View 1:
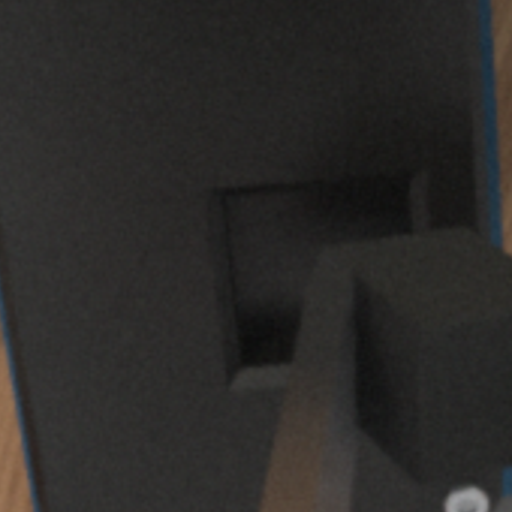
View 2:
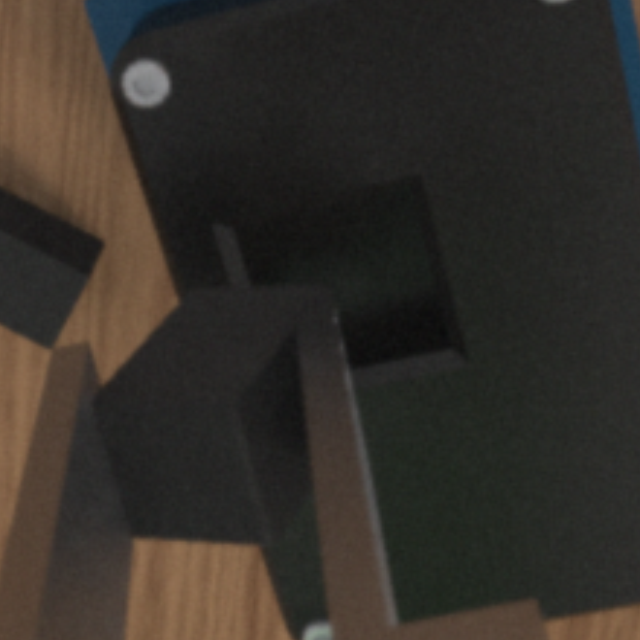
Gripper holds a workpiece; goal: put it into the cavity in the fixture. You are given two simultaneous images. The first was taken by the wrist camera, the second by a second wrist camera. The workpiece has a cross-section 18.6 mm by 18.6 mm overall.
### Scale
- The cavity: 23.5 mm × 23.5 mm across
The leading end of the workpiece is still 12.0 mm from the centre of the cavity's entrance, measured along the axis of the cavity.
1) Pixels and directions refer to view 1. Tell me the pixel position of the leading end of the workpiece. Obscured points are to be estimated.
[393, 309]

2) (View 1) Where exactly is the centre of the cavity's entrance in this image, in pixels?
[324, 282]

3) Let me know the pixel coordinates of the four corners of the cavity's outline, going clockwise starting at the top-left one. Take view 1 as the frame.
[221, 203], [410, 186], [422, 357], [241, 375]

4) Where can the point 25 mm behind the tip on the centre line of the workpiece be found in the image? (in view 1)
[485, 381]

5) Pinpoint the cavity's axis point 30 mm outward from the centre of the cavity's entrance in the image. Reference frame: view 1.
[336, 382]

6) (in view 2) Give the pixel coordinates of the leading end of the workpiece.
[277, 350]

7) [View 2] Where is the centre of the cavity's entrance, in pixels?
[342, 295]

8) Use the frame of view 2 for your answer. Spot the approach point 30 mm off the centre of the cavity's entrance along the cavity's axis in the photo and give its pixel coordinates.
[329, 400]

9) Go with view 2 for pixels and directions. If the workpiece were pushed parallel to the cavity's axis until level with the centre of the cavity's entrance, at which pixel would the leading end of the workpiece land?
[285, 311]

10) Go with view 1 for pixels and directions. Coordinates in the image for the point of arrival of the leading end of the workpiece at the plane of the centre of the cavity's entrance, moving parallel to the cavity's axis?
[386, 272]

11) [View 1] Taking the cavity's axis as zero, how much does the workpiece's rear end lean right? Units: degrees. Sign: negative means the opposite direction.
19

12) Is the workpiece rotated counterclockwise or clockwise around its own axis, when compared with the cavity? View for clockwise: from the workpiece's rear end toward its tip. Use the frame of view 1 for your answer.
Clockwise

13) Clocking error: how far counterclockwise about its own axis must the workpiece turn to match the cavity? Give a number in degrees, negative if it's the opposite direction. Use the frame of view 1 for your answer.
4

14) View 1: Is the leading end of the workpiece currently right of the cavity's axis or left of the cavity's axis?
Right

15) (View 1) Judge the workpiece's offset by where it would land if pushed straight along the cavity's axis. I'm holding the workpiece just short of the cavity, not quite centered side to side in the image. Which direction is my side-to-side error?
Rightward.
